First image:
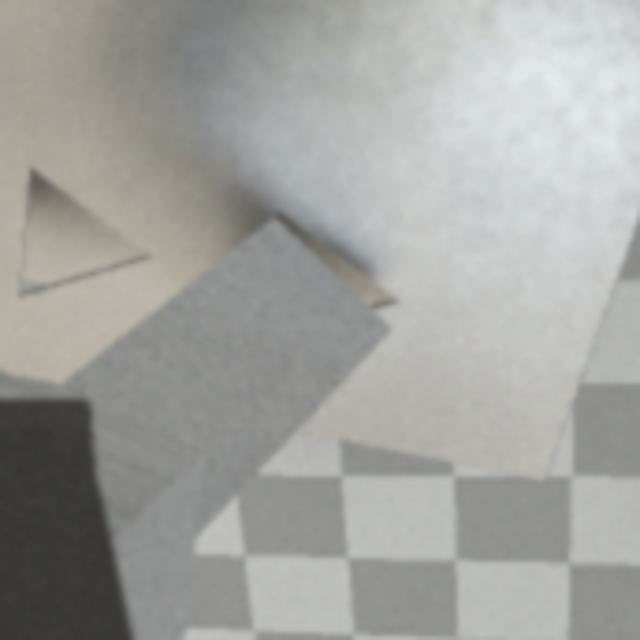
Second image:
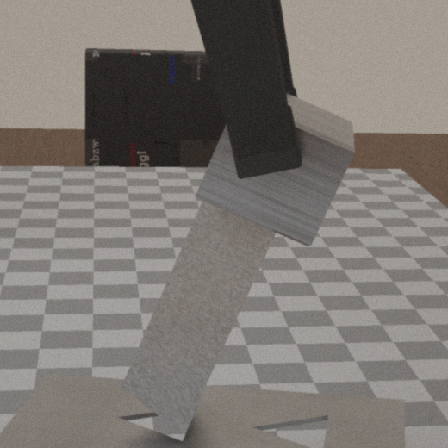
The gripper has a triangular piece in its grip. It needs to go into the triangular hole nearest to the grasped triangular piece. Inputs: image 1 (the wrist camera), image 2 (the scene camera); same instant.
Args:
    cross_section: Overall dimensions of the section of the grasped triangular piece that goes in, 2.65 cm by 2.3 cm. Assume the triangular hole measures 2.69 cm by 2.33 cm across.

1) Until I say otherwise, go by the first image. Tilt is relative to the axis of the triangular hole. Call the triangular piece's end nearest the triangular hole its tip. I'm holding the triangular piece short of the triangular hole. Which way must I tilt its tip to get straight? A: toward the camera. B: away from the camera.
A
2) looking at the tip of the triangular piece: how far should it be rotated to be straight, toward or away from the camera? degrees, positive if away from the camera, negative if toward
-3.2°
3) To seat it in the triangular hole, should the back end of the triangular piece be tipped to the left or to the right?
right
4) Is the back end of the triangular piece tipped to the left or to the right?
left
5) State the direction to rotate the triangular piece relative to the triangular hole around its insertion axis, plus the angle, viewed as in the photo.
clockwise, 3.7°
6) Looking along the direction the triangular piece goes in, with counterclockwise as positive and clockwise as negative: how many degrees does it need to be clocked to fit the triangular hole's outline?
-3.7°
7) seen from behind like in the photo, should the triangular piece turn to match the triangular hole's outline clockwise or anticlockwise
clockwise
